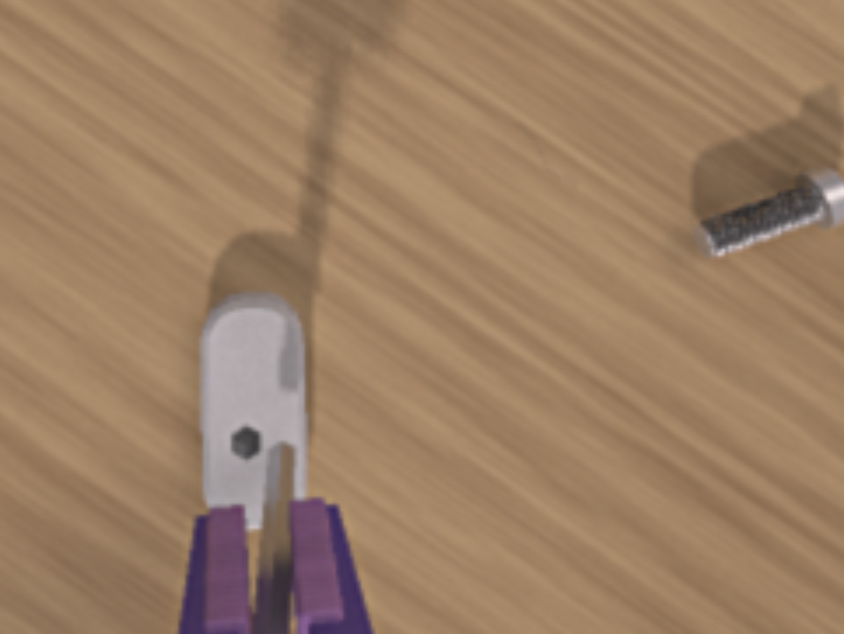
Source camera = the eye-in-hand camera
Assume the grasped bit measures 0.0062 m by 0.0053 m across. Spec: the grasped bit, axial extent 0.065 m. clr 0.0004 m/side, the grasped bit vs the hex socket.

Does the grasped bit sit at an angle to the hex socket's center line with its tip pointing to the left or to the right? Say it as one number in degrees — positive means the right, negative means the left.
3

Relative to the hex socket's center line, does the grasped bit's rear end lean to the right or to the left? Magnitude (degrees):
left, 3°

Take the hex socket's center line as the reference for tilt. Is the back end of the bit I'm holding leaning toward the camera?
No.

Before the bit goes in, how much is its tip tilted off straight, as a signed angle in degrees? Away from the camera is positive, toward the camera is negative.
-4°

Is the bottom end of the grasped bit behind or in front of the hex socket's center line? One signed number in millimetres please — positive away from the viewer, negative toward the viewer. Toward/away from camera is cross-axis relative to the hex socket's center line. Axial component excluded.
-0.2

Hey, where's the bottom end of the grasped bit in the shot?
(282, 455)

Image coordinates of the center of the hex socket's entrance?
(246, 442)

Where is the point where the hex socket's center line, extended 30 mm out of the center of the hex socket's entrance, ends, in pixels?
(244, 507)

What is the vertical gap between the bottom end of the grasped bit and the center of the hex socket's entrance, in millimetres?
7.3 mm

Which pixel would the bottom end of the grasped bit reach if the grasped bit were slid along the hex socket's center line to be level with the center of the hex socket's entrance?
(282, 441)
